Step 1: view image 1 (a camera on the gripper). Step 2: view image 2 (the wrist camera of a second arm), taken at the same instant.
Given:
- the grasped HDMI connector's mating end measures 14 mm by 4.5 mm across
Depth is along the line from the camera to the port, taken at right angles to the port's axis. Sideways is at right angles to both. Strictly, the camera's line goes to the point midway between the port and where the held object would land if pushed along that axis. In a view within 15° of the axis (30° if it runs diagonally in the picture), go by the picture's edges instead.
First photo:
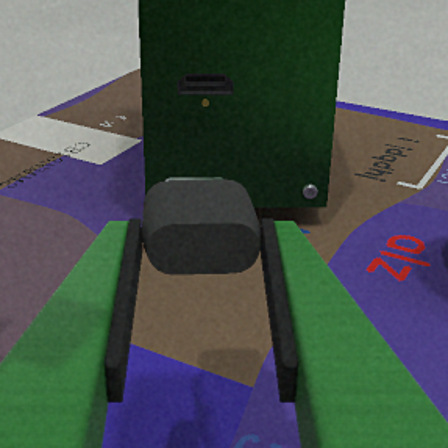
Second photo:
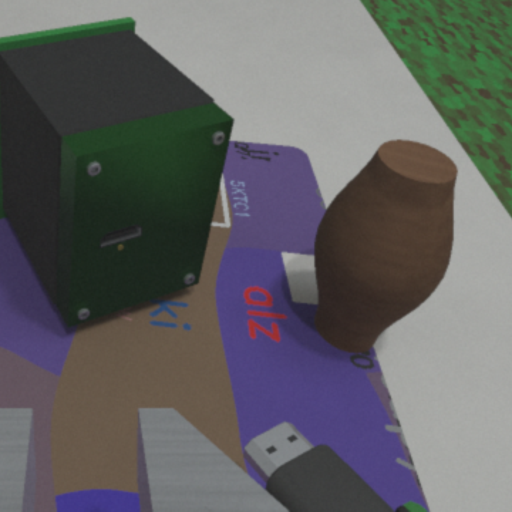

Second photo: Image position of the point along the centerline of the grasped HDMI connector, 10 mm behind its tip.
(300, 472)

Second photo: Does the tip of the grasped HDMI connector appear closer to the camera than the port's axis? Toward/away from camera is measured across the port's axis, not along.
Yes

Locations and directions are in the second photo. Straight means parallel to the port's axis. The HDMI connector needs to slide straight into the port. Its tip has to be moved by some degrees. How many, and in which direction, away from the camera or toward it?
7 degrees, toward the camera.

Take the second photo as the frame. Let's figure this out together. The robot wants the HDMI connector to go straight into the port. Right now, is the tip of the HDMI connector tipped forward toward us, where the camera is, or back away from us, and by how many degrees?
Back away from us, 7 degrees.

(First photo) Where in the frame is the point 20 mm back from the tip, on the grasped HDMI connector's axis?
(199, 224)

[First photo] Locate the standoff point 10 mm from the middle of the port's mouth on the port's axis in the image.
(205, 96)

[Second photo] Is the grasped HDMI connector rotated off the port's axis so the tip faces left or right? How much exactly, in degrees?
7 deg left

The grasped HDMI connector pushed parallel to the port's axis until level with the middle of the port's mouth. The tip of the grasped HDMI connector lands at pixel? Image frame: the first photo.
(196, 67)

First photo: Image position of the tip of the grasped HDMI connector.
(194, 189)

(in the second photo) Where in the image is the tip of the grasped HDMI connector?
(267, 436)

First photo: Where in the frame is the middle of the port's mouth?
(205, 84)

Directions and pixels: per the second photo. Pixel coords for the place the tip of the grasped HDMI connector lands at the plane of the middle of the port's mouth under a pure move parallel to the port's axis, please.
(116, 226)

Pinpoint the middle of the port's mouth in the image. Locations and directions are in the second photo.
(121, 235)

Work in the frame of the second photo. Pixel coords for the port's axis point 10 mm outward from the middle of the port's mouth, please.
(136, 255)

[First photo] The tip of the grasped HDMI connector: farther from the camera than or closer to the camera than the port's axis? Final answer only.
Closer

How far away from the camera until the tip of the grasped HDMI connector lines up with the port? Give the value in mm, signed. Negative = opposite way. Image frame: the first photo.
4.7
